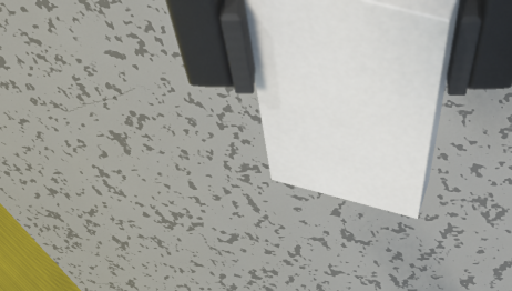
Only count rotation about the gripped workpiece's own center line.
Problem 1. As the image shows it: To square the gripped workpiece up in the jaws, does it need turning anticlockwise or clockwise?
Anticlockwise
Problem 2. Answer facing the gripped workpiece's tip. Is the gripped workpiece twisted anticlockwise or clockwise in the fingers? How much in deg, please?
Anticlockwise, 16.6°
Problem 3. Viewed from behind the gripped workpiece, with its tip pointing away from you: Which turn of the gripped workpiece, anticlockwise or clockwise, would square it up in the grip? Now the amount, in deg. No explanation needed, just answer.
Anticlockwise, 16.6°
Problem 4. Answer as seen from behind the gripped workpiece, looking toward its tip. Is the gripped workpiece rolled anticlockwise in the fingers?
No
